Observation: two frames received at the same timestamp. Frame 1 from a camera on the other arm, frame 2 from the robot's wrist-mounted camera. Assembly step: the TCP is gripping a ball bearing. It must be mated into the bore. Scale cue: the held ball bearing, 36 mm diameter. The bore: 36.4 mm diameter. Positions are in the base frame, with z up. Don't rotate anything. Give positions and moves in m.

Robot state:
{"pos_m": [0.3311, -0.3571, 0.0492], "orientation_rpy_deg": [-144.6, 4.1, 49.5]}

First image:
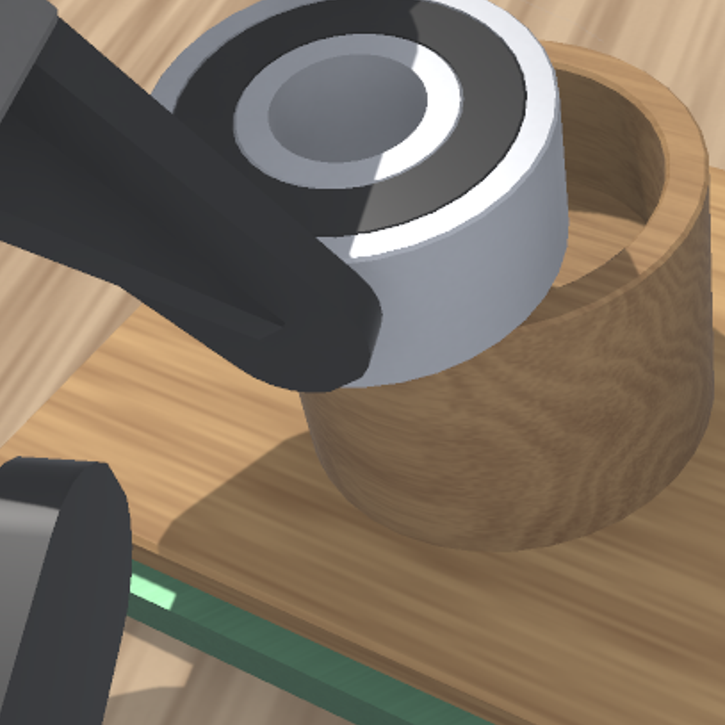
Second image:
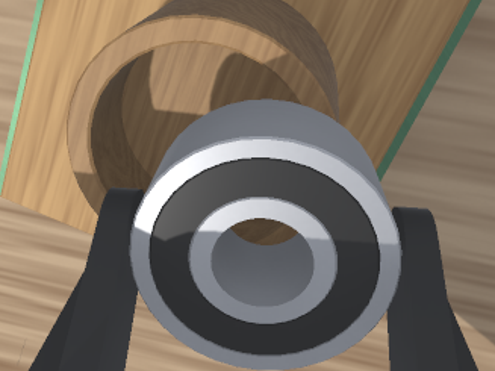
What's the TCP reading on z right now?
0.0492
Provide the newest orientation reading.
[-144.6, 4.1, 49.5]
